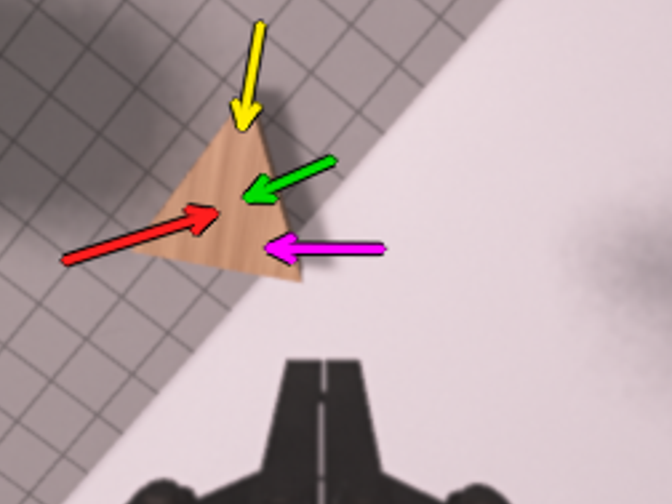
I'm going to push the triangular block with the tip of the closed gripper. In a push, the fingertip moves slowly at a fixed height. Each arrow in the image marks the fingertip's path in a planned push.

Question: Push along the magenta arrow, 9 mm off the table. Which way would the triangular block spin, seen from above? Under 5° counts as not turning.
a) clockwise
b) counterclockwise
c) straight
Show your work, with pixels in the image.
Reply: The push goes from (380, 249) to (270, 248).
In the image, it goes mostly left.
The center of mass is at (229, 204).
The push's line passes below the center of mass.
Pushing left, below the center of mass, turns it clockwise.
Answer: a
